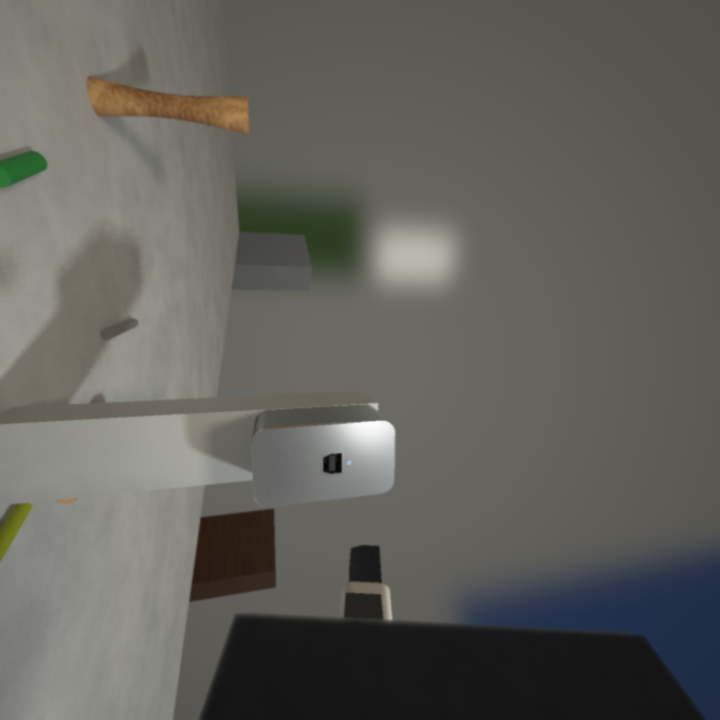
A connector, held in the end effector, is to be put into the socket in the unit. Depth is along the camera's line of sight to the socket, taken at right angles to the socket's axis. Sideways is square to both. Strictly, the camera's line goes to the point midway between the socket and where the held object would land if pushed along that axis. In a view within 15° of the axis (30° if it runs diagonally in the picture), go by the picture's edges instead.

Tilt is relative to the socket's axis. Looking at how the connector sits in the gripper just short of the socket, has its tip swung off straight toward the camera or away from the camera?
Its tip has swung 5° toward the camera.
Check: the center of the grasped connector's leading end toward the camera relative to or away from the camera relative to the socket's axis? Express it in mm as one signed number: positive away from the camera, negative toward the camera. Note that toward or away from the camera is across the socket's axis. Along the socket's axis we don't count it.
2.0
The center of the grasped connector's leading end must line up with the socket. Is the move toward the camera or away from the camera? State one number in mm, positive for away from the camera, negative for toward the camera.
-2.0
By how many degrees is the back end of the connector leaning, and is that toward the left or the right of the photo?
16°, toward the left.
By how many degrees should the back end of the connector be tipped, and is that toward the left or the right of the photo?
16°, toward the right.
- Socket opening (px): x=332, y=463
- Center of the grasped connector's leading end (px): x=364, y=556
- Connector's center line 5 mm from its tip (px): x=364, y=573
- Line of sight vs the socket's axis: 25°
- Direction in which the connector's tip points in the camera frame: [0.00, -0.29, 0.96]
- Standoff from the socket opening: 54.6 mm
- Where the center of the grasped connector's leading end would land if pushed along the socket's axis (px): x=330, y=469
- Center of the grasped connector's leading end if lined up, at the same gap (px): x=367, y=547
